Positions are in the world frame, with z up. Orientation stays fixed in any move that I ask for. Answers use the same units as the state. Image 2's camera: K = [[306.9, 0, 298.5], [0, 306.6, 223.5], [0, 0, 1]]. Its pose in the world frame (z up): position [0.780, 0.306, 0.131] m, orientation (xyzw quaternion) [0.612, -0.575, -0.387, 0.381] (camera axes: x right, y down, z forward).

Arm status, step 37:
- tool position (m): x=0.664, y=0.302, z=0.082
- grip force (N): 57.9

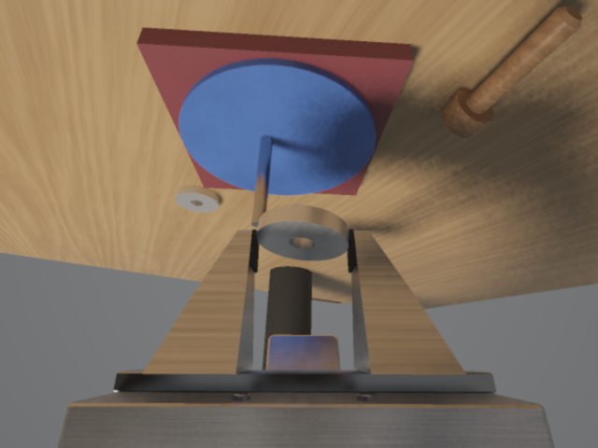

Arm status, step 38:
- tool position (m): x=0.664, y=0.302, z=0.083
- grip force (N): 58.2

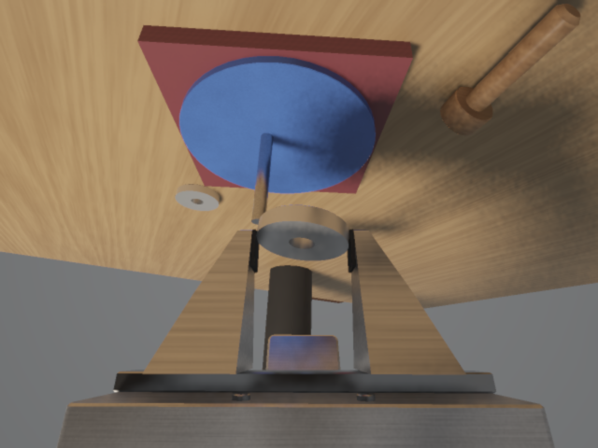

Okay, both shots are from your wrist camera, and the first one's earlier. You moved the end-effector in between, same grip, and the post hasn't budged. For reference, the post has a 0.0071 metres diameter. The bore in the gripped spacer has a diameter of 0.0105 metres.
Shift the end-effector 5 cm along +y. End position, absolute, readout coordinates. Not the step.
x=0.664, y=0.352, z=0.083
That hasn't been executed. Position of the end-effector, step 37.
x=0.664, y=0.302, z=0.082
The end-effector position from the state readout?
x=0.664, y=0.302, z=0.083
